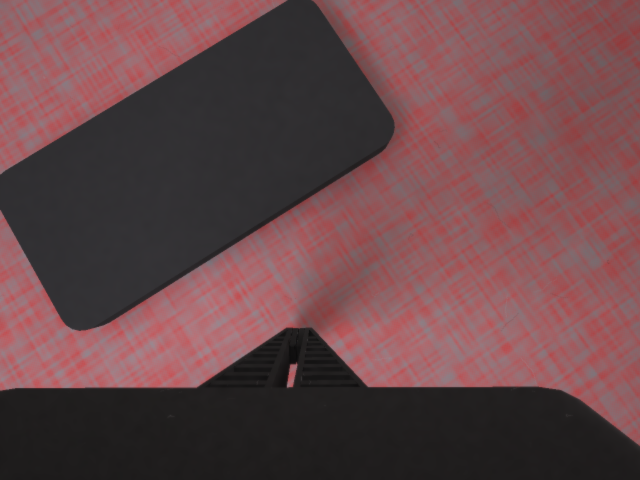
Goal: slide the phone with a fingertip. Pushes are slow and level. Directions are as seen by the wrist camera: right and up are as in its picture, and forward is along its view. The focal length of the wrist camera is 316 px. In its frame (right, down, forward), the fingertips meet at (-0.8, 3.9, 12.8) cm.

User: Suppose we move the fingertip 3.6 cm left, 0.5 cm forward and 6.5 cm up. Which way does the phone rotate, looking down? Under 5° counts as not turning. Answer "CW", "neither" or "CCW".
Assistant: neither
